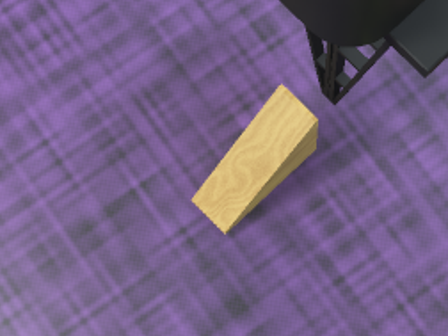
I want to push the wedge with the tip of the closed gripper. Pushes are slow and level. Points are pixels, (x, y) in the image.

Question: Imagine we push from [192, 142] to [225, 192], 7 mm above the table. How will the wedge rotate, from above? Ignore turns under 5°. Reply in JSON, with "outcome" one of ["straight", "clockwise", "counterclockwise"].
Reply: {"outcome": "counterclockwise"}
